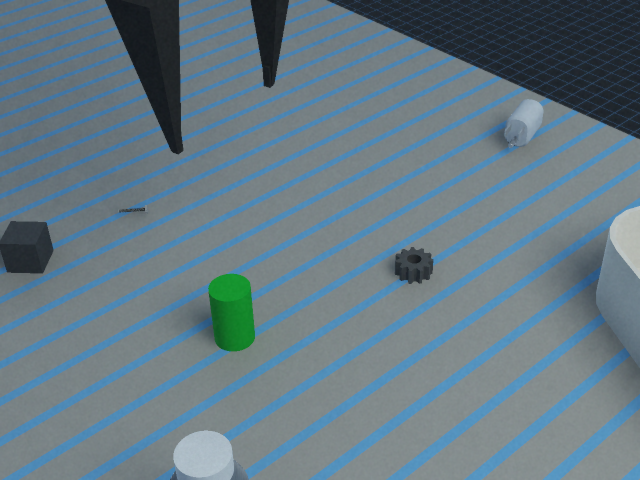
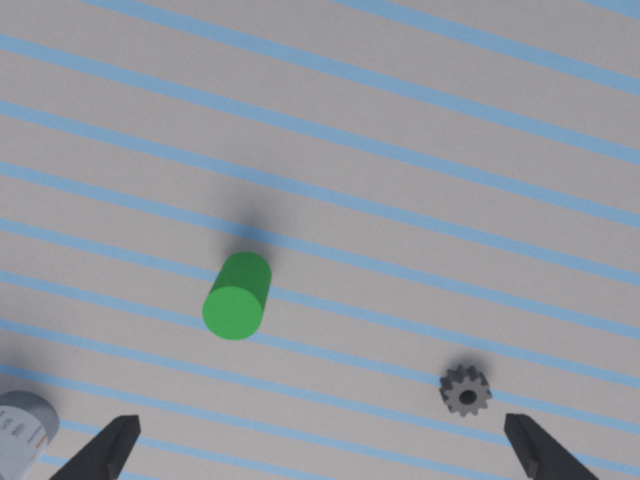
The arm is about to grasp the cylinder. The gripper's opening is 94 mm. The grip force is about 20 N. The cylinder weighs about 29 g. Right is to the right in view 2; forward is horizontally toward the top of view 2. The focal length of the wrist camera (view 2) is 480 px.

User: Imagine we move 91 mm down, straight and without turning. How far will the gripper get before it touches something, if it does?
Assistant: All the way
